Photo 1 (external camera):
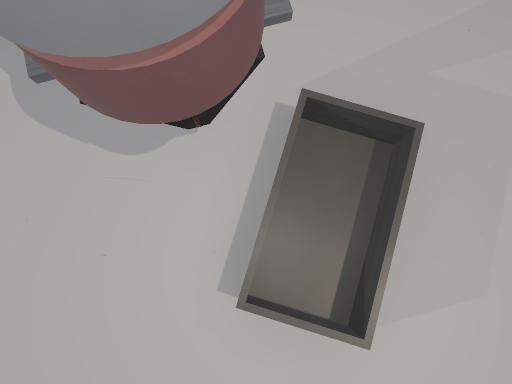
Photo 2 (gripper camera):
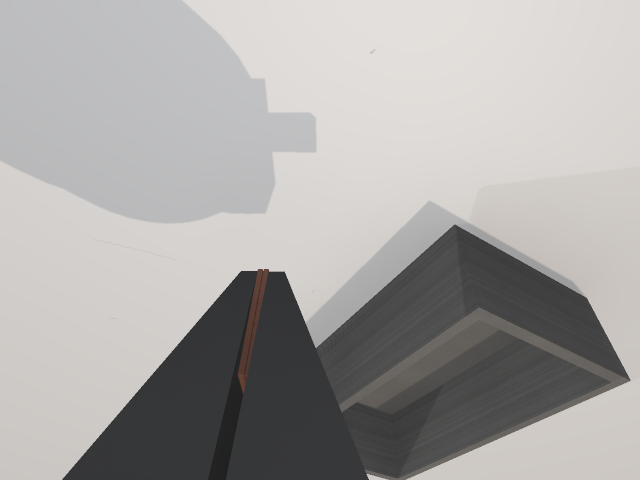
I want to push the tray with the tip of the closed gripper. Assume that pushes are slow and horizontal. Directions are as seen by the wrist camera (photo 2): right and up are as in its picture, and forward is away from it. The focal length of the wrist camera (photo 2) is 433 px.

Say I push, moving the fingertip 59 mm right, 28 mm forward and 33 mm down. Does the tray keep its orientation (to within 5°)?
No.

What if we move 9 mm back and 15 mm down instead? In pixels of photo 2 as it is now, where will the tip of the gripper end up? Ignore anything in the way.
(261, 344)

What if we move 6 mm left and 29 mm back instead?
(220, 299)

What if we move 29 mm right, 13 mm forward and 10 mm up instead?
(362, 248)

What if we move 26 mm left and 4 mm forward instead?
(179, 284)

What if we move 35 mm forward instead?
(277, 275)

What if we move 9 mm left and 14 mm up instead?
(235, 237)

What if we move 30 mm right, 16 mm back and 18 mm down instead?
(377, 365)
